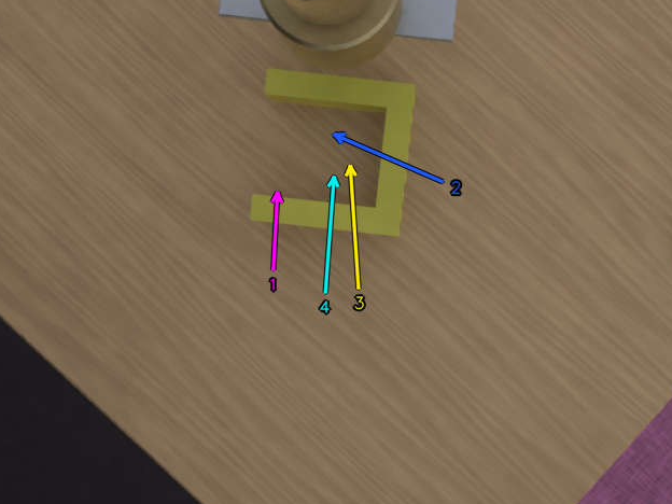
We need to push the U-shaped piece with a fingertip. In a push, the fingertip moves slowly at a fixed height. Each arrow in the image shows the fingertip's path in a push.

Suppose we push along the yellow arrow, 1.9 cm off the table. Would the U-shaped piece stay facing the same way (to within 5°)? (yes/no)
yes
